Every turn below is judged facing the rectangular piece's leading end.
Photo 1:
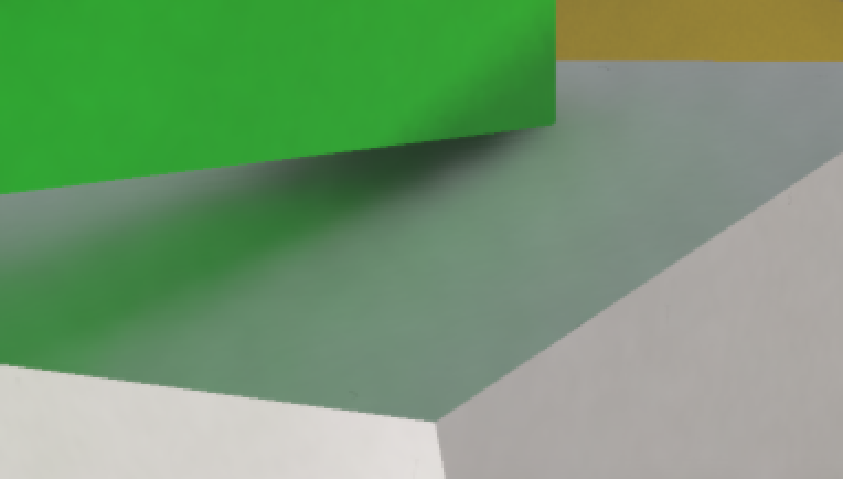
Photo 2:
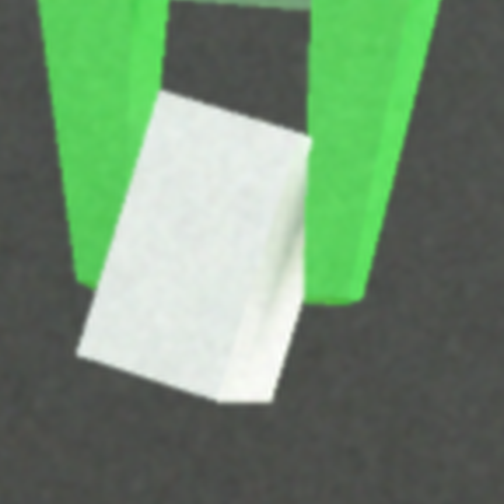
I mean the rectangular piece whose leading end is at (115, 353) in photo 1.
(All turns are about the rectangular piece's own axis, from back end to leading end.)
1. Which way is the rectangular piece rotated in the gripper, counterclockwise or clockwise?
clockwise
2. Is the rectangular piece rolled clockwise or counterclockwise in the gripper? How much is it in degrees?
clockwise, 13.7°
